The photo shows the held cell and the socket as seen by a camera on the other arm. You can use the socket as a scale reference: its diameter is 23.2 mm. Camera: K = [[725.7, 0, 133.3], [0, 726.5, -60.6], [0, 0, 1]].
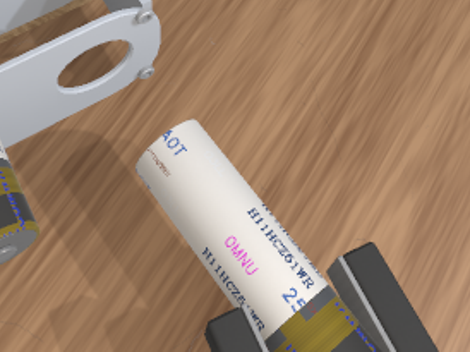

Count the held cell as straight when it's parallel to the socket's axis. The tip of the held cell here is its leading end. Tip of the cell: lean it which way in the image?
Right
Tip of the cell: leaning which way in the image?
Left
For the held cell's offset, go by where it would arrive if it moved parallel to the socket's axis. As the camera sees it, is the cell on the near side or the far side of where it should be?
the far side
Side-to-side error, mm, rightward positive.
6.4 mm
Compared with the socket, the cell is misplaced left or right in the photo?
Right
